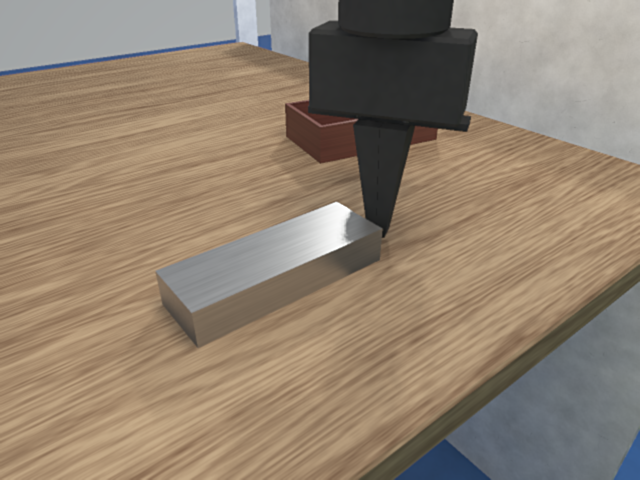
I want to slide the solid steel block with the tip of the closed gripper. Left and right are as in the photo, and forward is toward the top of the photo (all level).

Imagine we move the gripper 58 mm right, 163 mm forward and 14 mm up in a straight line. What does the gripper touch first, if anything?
Nothing
